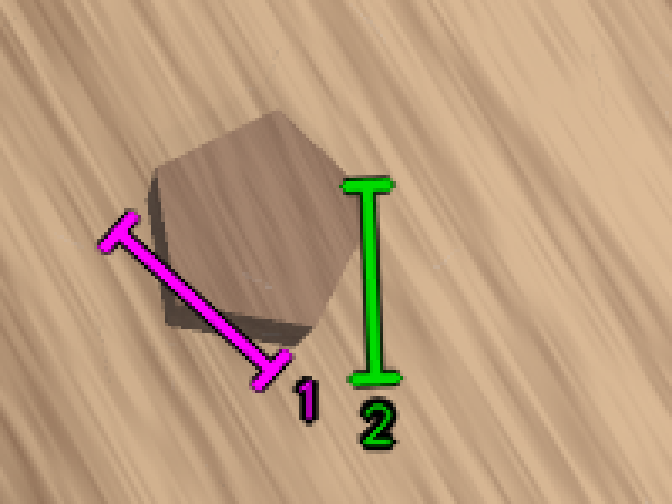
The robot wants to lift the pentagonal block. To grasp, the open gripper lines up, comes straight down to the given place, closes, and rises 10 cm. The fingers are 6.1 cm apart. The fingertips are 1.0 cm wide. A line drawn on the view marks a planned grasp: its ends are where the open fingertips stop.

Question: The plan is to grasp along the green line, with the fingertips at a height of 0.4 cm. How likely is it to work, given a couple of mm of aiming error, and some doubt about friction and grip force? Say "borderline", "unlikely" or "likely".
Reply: unlikely
